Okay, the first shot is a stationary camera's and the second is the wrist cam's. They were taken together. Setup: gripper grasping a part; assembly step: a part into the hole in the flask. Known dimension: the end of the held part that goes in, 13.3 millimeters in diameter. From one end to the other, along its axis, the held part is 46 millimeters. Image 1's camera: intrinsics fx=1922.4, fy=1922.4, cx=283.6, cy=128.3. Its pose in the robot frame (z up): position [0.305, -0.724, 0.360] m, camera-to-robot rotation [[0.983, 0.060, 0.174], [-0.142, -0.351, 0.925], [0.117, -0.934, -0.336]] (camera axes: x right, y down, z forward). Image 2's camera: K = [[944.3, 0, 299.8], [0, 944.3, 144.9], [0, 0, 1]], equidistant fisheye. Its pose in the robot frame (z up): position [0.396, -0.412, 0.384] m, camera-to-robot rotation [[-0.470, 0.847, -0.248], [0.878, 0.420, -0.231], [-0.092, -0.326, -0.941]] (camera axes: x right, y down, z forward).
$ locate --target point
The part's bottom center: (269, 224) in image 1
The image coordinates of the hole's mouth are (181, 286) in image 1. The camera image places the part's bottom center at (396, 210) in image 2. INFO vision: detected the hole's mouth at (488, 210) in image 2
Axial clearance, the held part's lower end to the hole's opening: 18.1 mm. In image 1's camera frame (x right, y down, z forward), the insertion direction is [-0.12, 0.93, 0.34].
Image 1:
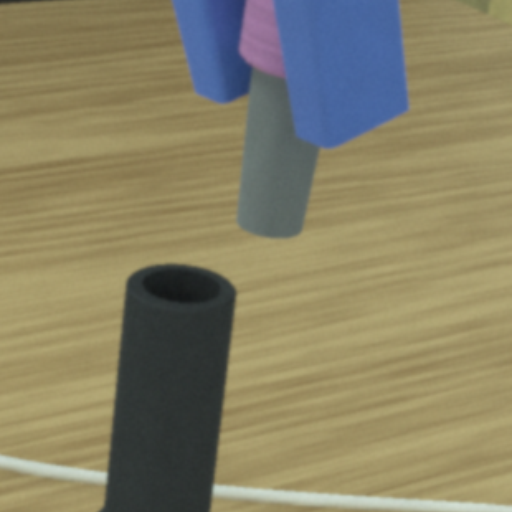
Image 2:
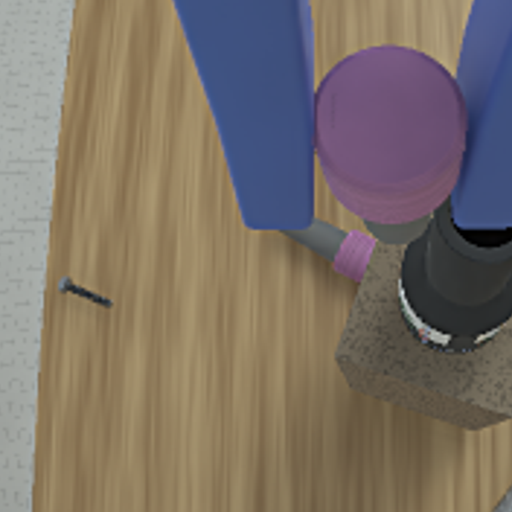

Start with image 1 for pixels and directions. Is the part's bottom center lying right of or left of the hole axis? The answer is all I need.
right
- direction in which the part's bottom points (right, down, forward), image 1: [-0.15, 0.93, 0.35]

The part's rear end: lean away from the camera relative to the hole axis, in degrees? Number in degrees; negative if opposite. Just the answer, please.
-1
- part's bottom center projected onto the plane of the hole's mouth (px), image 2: (396, 237)

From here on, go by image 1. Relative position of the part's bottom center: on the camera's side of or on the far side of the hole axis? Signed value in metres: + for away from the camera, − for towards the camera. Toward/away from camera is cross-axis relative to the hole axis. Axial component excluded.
-0.0108

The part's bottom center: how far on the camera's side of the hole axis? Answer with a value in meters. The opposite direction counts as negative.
+0.0108
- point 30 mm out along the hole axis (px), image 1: (198, 127)
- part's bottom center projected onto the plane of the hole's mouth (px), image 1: (257, 321)
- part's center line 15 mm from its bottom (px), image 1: (282, 142)
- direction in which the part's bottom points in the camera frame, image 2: [0.12, 0.31, 0.94]
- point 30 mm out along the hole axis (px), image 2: (507, 159)
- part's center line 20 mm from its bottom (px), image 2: (393, 176)

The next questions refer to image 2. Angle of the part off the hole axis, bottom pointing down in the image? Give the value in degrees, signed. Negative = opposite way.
-1
